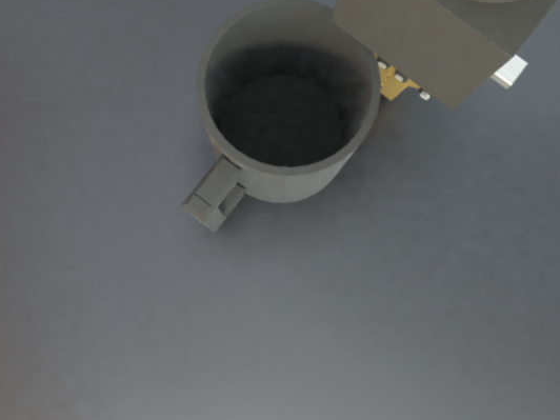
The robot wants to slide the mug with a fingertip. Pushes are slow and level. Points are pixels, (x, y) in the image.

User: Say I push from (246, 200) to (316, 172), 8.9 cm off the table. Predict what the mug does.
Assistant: It slides, and turns counterclockwise by about 30° (seen from above).
